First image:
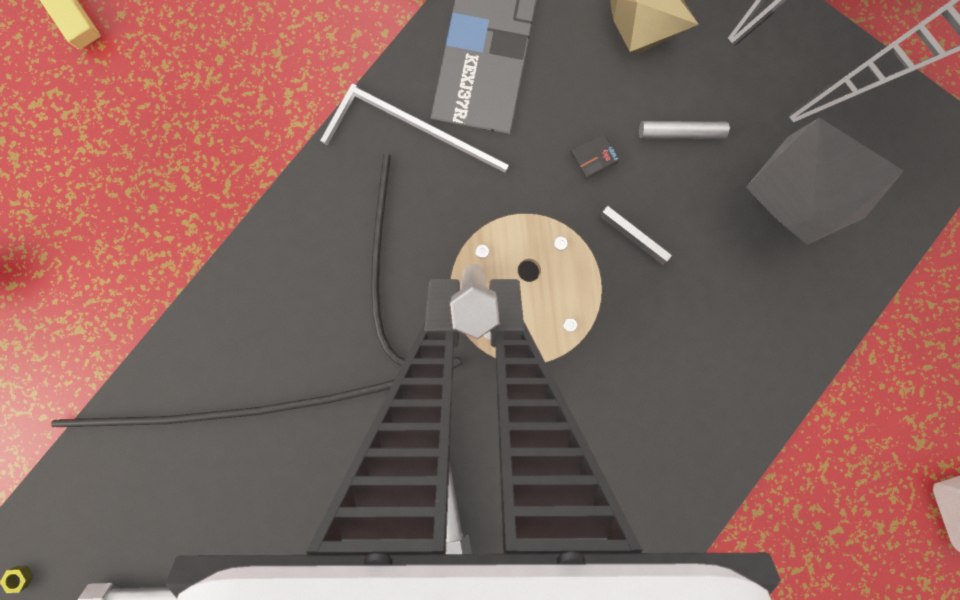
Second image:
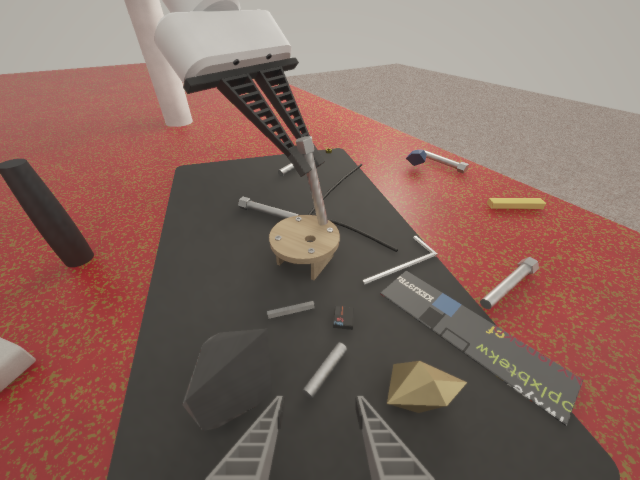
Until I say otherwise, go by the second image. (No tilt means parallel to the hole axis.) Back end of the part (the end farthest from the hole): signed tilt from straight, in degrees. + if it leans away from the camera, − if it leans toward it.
9°
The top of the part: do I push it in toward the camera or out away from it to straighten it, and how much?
In toward the camera, 9 degrees
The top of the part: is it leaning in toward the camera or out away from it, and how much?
Out away from the camera, 9 degrees
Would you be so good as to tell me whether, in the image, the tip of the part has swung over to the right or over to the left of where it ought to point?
It has swung 12° over to the right.
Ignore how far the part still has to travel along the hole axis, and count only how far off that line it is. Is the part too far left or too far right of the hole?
right
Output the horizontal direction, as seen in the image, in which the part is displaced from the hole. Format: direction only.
right
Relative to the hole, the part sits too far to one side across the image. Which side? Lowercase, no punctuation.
right
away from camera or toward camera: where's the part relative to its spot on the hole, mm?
away from camera, 20.0 mm
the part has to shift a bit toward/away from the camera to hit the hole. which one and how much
toward, 20.0 mm
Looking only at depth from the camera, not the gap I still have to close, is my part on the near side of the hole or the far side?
It's on the far side.
